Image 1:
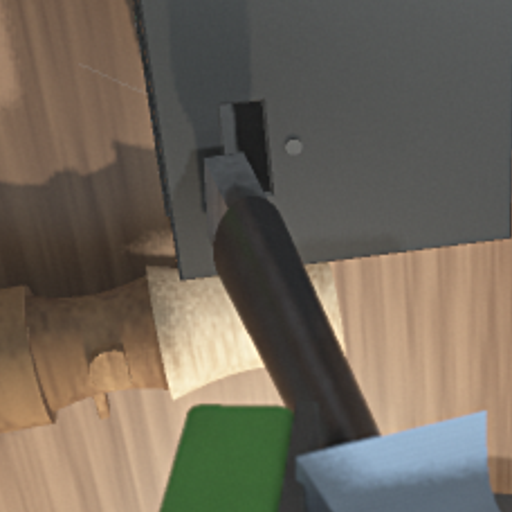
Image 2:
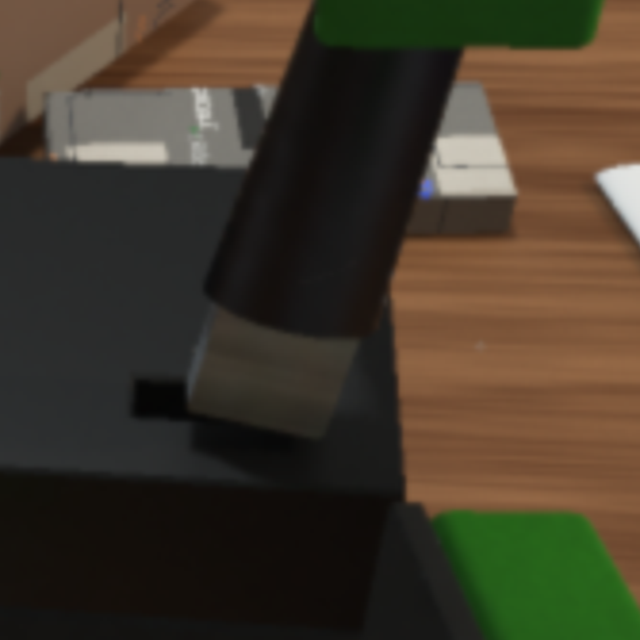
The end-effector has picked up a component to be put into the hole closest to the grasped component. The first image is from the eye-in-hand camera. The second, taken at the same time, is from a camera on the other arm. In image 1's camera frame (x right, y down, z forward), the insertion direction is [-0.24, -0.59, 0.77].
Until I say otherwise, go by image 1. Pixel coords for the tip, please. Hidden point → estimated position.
(224, 193)
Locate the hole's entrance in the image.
(245, 151)
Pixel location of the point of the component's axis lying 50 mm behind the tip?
(372, 499)
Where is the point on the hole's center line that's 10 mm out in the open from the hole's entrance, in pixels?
(256, 189)
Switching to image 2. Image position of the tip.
(253, 410)
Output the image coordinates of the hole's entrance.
(202, 399)
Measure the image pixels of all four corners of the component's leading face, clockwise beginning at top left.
(190, 381), (316, 409), (318, 439), (188, 410)
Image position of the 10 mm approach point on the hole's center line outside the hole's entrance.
(212, 311)
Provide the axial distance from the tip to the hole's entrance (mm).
2 mm
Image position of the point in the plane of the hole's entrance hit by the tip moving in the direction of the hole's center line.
(250, 428)
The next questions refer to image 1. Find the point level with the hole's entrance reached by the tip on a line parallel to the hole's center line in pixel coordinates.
(222, 185)
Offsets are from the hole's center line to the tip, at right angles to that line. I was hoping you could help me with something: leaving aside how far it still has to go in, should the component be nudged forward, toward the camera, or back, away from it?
forward
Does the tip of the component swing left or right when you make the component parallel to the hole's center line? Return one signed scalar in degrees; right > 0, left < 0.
8
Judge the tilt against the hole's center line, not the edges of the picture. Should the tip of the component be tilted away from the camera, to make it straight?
Yes
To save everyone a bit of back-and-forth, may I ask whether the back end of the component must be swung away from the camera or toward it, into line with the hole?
Toward
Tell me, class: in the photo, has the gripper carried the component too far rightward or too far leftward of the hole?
It has carried it too far leftward.
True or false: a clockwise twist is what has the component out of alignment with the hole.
True
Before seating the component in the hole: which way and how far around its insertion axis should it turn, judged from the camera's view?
counterclockwise 2°
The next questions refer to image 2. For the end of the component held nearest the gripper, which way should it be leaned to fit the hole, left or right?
left
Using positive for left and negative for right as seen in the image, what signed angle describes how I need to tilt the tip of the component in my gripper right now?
-9°
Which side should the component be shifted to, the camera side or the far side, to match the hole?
The far side, 3 mm.
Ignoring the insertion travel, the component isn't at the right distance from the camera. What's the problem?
It's too close to the camera.
